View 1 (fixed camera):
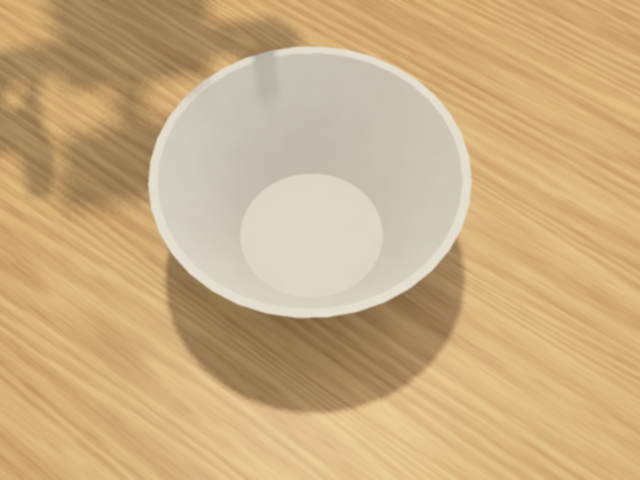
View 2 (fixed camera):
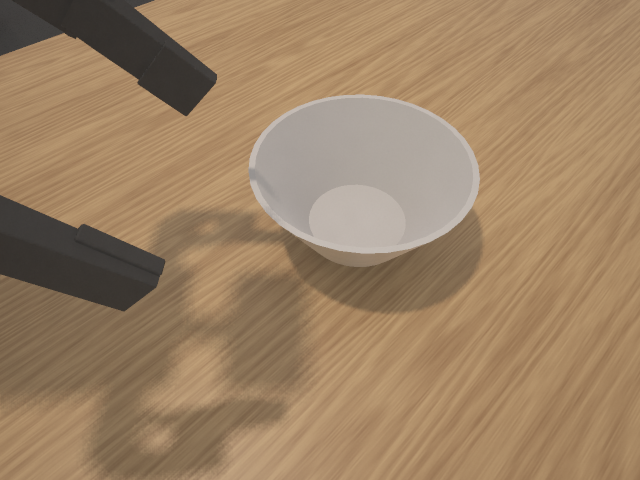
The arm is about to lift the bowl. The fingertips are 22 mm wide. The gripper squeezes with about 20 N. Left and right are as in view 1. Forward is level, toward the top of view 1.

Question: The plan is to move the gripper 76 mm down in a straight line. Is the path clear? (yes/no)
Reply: yes
